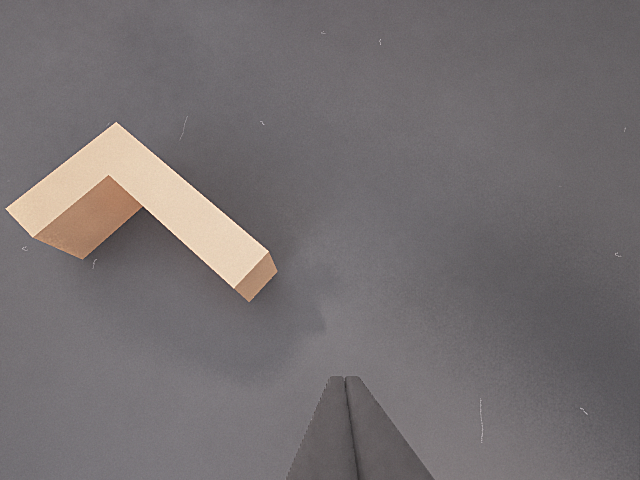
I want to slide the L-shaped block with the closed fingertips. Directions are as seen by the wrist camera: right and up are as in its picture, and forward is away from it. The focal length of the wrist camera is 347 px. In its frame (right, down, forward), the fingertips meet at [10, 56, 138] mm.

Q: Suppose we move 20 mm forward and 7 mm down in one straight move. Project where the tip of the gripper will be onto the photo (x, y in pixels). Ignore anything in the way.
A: [340, 379]

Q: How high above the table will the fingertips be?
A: 6 mm

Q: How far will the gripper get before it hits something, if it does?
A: All the way

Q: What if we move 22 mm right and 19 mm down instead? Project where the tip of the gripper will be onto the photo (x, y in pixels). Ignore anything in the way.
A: [398, 428]

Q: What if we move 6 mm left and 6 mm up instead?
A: [329, 365]
